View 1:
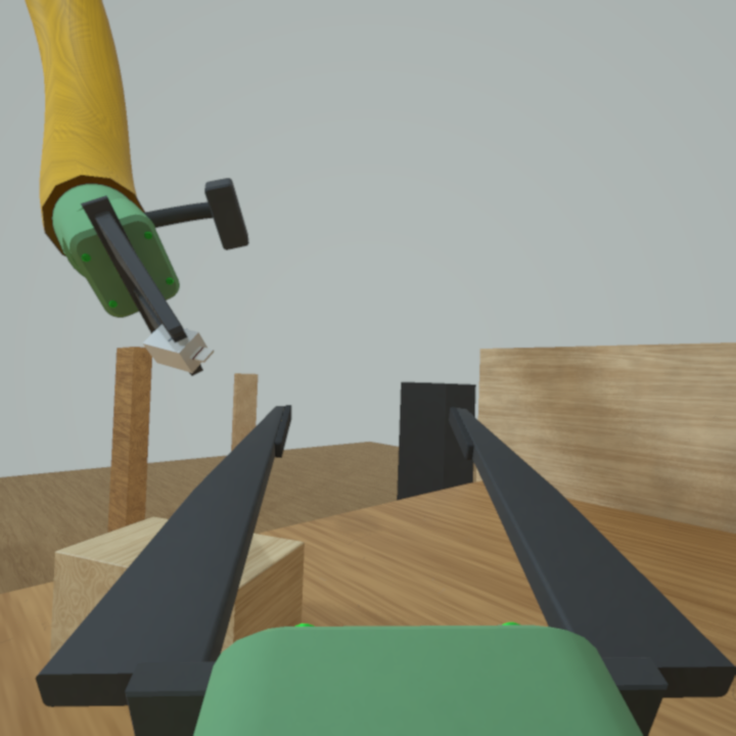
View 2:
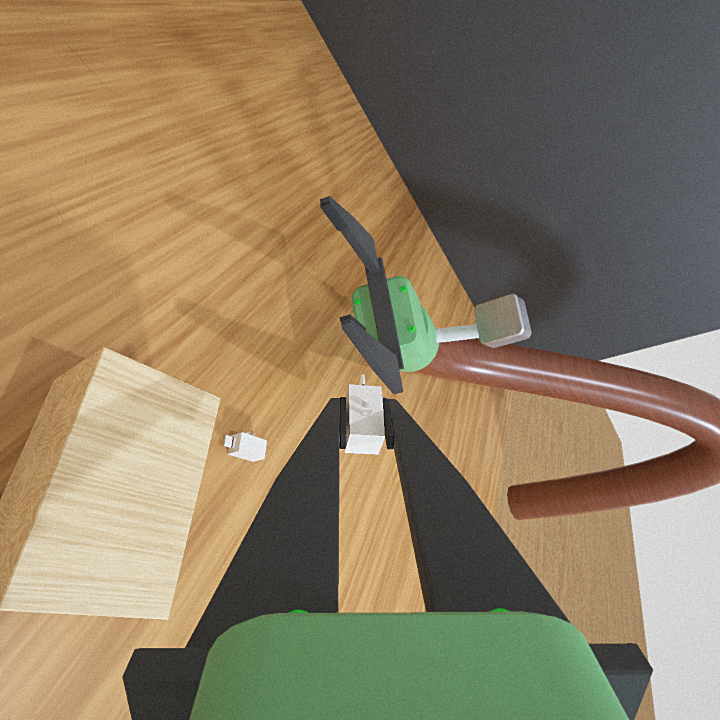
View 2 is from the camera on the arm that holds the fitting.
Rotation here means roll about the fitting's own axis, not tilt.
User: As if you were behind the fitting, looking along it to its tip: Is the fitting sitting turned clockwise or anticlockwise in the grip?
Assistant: clockwise
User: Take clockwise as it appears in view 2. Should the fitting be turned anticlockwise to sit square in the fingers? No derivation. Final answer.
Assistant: yes
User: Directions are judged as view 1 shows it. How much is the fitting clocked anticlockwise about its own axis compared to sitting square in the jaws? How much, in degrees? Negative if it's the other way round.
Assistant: 6
